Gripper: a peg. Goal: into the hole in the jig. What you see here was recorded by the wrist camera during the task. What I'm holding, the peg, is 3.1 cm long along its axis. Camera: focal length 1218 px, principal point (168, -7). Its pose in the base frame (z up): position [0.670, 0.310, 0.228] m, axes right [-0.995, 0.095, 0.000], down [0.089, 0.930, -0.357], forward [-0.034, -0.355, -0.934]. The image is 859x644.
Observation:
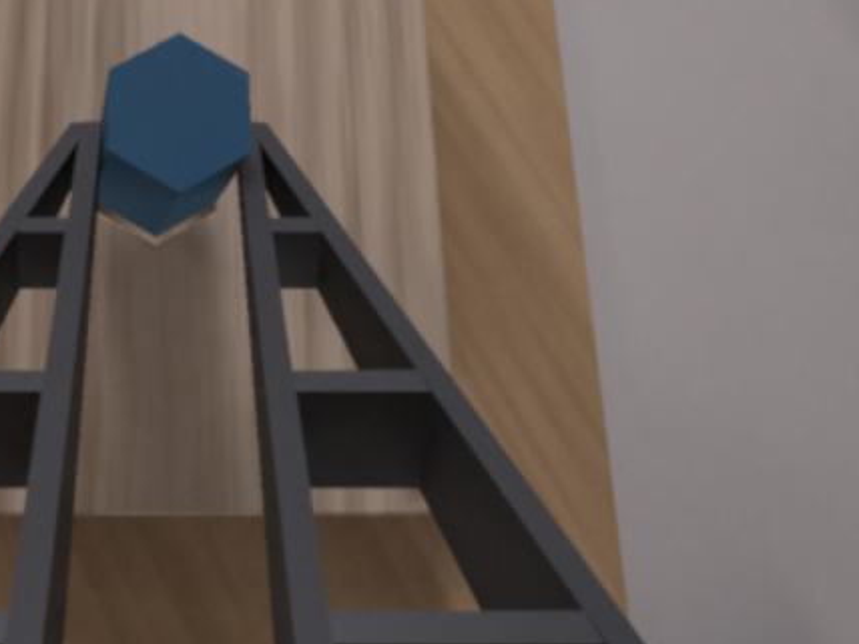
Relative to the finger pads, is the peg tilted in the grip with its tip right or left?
left
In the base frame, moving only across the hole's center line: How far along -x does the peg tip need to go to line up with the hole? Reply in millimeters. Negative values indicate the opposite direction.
0
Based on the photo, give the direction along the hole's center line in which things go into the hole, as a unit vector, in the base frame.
[0.00, 0.00, -1.00]
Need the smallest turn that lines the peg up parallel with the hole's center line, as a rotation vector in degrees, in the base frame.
[1, 5, 0]
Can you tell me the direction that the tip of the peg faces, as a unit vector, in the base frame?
[0.09, -0.02, -1.00]
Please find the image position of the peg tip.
(156, 169)
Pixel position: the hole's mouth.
(156, 177)
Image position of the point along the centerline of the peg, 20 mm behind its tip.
(170, 134)
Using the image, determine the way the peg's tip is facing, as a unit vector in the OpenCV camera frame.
[-0.09, 0.34, 0.94]
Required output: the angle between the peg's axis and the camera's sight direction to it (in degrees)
13
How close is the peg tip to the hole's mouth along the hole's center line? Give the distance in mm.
Can't tell exactly from nearly end-on: roughly 0 to 11 mm. A side view would help.
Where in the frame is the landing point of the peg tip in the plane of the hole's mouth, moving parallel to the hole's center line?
(156, 178)
